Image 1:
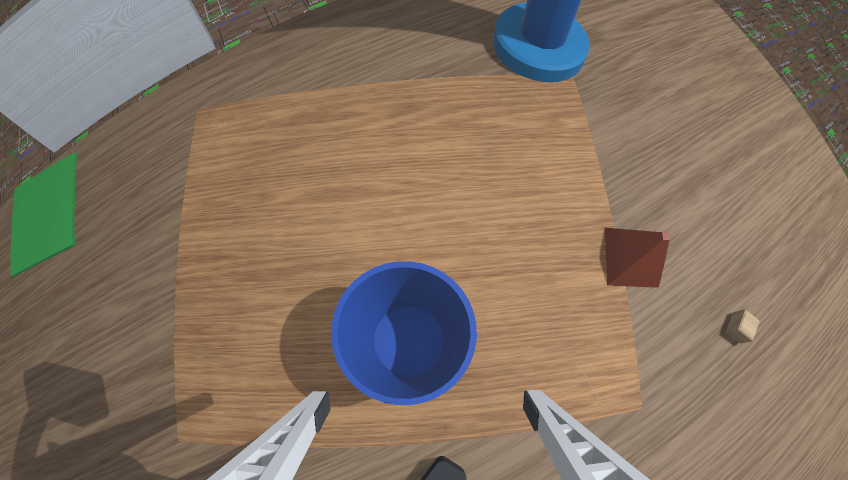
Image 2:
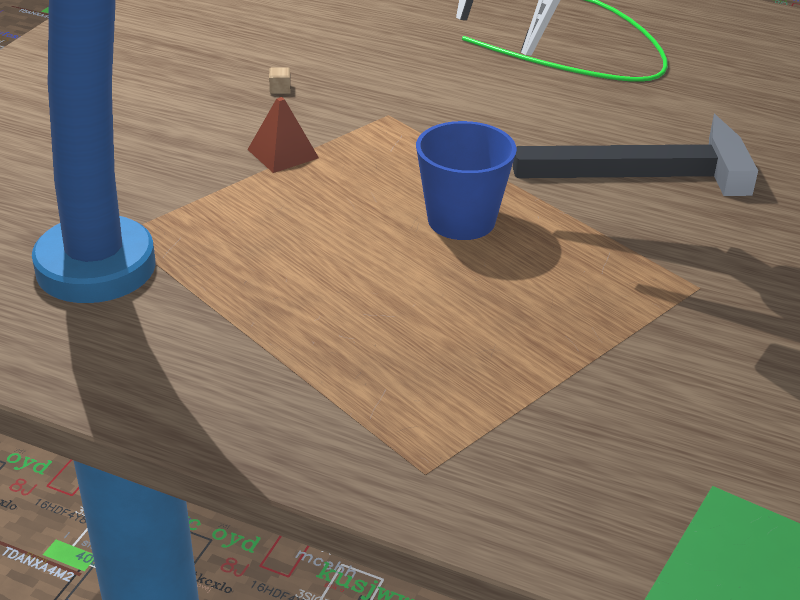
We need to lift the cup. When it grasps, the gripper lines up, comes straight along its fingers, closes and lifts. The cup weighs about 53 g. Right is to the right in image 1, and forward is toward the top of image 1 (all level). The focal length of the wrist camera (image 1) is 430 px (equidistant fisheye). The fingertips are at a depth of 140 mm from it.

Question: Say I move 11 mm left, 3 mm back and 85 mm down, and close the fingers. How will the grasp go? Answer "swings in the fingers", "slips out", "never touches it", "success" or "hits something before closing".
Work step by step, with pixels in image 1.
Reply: Open fingertips: (344, 395) and (469, 395)
Their height above the table: 64 mm
Way in: clear.
The fingers overlap it by 7 mm from their tips.
They meet a corner or a slope.
That's too steep for friction to hold.
Answer: slips out
